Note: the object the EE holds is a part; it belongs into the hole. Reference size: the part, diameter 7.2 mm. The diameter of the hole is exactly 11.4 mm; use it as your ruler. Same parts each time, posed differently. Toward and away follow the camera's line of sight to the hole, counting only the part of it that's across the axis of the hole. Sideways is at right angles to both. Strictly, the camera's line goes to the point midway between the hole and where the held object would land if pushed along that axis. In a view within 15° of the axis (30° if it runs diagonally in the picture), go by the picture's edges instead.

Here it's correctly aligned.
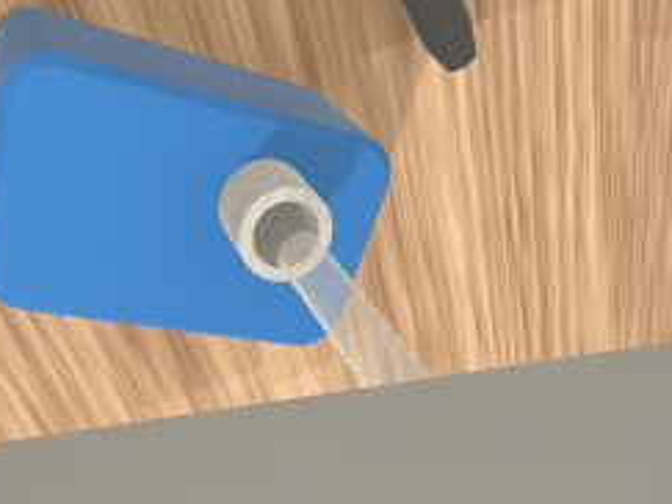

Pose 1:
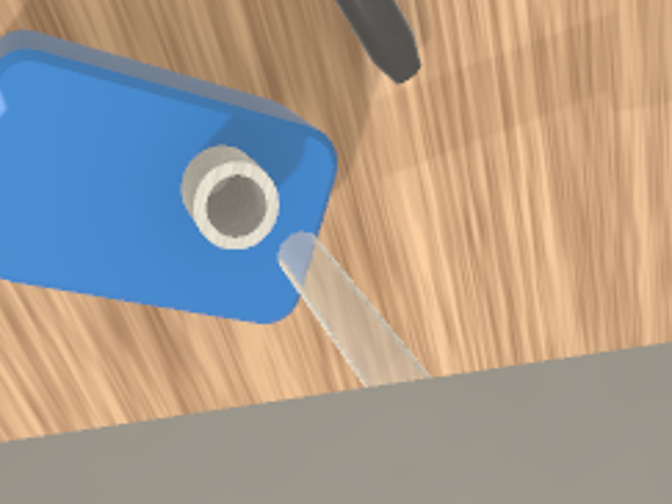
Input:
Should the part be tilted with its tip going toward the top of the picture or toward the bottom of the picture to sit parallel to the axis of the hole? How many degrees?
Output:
Down, 6°
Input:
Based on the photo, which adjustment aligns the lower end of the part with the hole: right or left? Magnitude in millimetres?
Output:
Left, 3.4 mm
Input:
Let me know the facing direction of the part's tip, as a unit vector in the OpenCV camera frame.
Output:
[-0.34, -0.61, 0.72]

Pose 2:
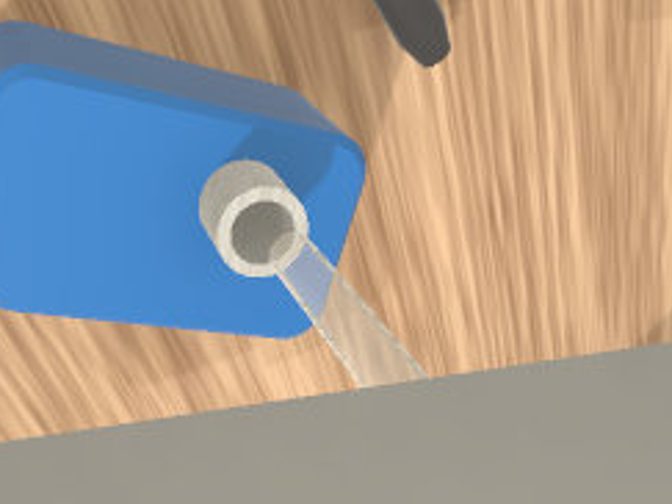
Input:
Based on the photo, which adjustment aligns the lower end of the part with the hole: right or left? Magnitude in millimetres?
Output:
Left, 0.7 mm
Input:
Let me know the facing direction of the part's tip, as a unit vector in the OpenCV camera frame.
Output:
[-0.36, -0.60, 0.71]

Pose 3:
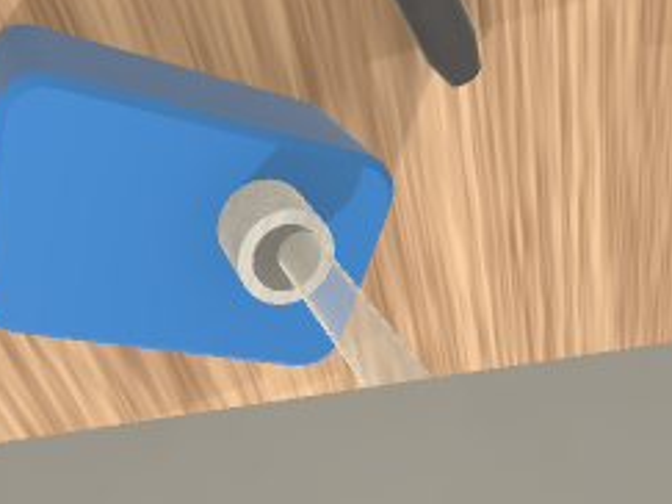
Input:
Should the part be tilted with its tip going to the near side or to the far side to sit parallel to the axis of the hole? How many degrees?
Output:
0°
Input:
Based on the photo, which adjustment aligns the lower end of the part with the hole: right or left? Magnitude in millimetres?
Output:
Left, 2.1 mm
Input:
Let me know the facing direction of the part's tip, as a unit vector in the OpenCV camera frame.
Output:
[-0.34, -0.61, 0.72]

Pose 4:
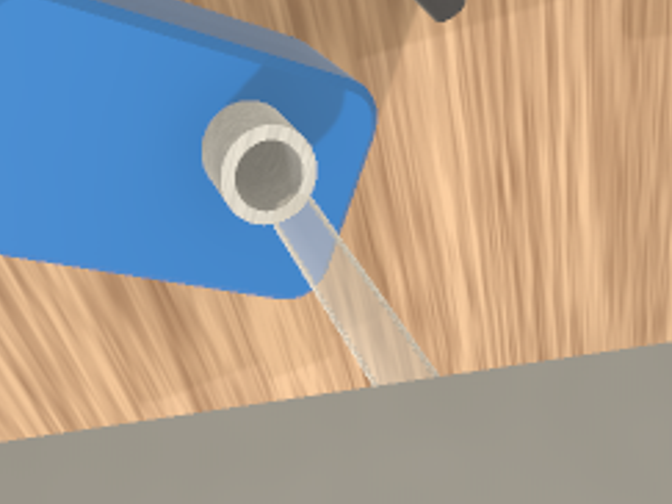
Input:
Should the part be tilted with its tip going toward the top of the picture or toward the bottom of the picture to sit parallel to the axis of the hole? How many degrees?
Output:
Down, 6°
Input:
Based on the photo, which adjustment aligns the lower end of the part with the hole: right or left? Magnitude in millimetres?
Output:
Left, 0.4 mm
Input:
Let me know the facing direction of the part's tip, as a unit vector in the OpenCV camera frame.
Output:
[-0.34, -0.68, 0.64]

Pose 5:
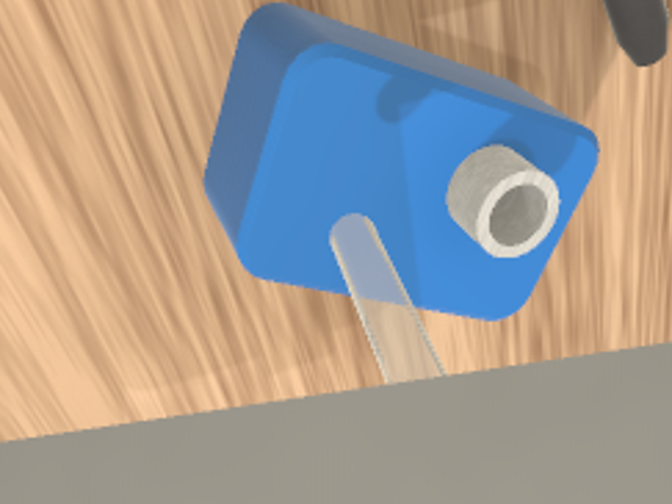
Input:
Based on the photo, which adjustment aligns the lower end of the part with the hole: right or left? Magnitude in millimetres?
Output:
Right, 20.9 mm
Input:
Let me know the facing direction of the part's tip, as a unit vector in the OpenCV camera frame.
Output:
[-0.17, -0.66, 0.73]

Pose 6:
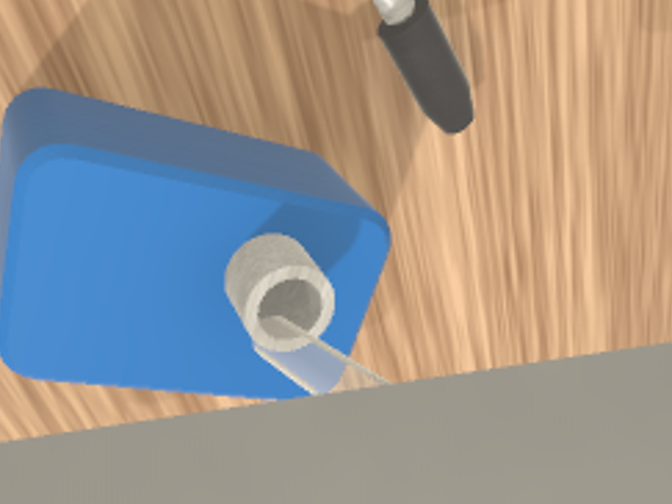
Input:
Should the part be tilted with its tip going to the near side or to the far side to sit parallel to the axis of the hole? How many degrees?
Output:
Near side, 9°
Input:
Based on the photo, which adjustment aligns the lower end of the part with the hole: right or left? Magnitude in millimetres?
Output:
Right, 4.8 mm
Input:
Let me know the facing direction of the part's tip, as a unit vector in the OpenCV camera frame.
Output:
[-0.43, -0.38, 0.82]

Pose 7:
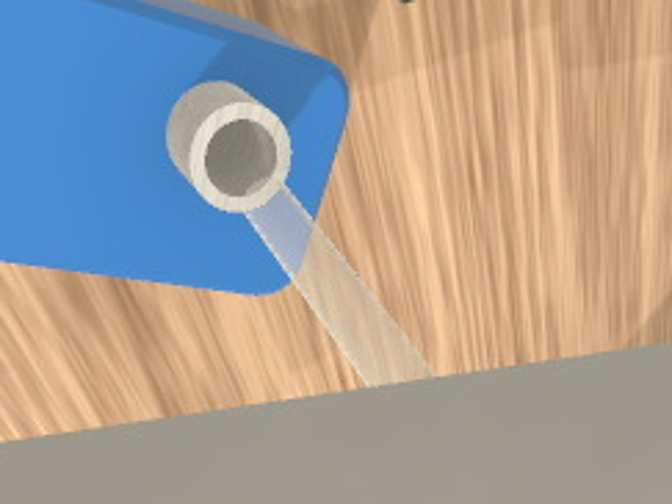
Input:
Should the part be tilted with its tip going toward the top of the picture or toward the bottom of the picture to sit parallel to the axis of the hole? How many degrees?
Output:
Down, 11°
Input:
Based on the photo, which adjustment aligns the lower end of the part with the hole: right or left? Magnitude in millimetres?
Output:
Left, 0.8 mm
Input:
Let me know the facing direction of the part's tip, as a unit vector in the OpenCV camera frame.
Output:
[-0.43, -0.70, 0.57]
